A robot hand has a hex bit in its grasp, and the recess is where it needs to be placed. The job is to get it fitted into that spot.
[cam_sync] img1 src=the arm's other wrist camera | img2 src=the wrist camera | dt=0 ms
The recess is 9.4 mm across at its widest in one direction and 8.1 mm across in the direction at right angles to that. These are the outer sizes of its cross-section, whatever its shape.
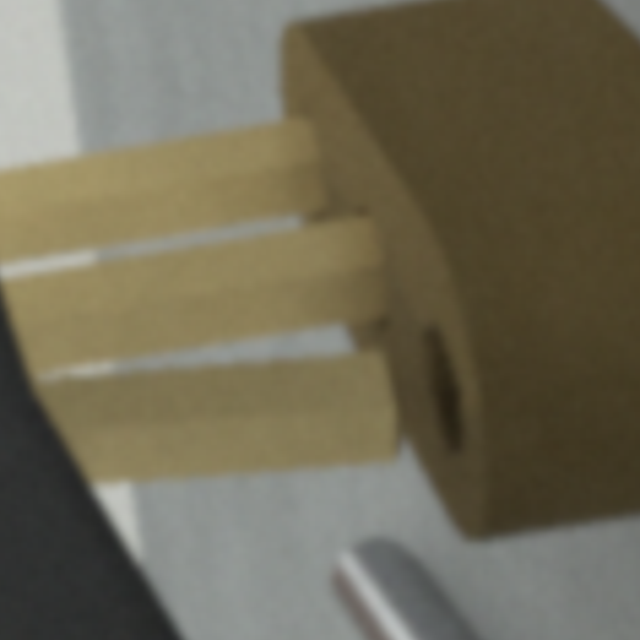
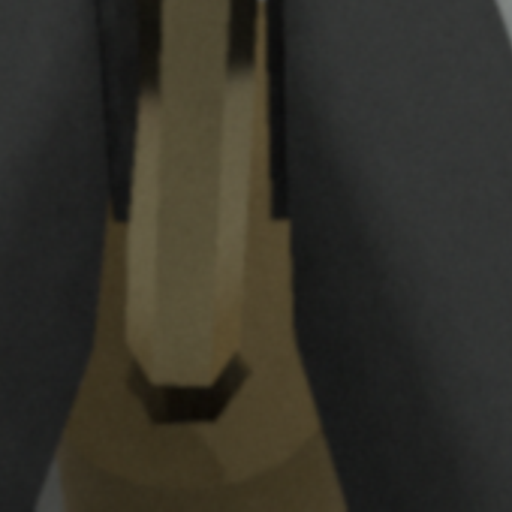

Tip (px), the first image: (388, 406)
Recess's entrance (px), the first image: (443, 389)
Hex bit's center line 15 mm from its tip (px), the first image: (162, 424)
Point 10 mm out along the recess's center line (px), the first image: (293, 414)
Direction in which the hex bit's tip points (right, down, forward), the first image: [1.00, -0.08, -0.03]
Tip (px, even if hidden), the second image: (182, 348)
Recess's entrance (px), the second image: (186, 374)
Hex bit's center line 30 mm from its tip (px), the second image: (195, 25)
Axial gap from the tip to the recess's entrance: 0.0039 m
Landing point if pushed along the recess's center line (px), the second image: (186, 386)
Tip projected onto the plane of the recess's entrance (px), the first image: (448, 397)
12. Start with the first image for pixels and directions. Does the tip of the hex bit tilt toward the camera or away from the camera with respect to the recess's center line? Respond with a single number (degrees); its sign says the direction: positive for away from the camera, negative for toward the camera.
3
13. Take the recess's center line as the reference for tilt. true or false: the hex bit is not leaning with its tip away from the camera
false
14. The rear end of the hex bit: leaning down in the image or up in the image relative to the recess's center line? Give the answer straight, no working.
Up
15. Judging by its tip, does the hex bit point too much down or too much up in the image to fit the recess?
down
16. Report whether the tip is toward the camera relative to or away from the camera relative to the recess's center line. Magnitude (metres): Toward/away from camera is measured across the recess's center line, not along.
Toward, 0.0009 m
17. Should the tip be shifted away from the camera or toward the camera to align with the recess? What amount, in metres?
Away, 0.0009 m
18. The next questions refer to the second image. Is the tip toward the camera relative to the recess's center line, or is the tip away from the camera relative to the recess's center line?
Toward
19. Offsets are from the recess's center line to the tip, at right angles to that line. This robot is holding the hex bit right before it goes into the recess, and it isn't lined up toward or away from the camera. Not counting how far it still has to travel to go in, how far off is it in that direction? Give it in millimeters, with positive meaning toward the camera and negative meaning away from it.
+1.1 mm
